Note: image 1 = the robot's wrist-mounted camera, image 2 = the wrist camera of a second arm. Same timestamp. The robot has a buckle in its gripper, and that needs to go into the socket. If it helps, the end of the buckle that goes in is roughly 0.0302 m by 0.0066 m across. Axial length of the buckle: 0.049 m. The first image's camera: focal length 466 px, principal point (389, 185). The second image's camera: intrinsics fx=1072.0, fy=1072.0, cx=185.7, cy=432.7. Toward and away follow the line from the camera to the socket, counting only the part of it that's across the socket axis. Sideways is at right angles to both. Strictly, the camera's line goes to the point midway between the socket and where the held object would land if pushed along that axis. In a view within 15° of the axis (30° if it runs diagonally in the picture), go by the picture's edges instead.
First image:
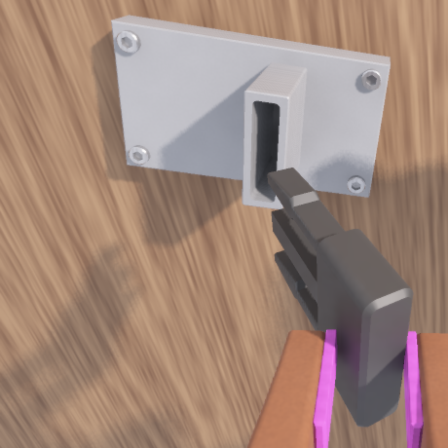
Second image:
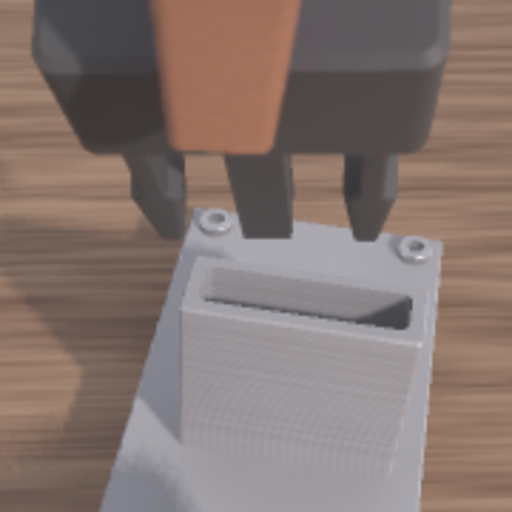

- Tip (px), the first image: (284, 216)
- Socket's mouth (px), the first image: (264, 154)
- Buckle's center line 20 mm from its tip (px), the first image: (317, 266)
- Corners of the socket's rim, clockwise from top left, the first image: (252, 100), (280, 104), (275, 203), (249, 199)
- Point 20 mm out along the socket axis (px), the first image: (245, 187)
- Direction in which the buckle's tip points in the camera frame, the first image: [-0.52, -0.49, 0.70]
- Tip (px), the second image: (269, 215)
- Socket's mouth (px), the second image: (305, 297)
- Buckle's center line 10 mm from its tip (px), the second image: (264, 186)
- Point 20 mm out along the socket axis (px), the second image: (318, 188)
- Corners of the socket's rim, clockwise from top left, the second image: (206, 265), (413, 295), (409, 331), (196, 299)
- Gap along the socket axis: 22.9 mm
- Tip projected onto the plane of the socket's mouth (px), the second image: (258, 341)
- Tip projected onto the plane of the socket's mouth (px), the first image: (298, 175)
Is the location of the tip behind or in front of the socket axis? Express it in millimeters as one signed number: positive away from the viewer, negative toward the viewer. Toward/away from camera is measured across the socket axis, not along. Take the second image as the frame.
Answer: -9.8
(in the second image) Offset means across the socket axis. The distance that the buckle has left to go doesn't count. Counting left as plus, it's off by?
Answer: 6.0 mm
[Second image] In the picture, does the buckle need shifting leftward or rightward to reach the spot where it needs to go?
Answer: It needs shifting rightward.
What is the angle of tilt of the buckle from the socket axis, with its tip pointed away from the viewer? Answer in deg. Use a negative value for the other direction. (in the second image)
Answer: 31
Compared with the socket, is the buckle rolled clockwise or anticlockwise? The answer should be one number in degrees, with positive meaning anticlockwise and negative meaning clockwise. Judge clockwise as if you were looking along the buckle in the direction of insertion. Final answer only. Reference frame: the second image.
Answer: 7
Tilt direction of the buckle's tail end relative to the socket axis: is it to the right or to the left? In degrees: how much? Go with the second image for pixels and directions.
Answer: 4° left
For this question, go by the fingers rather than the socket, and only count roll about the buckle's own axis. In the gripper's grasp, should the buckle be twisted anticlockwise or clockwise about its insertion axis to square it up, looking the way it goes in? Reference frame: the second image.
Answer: Anticlockwise
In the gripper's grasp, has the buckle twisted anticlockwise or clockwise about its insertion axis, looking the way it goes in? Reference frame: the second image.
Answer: Clockwise
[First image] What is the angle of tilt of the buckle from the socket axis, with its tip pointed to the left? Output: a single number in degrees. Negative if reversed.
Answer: 30
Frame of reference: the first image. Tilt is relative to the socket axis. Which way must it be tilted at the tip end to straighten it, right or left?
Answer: right
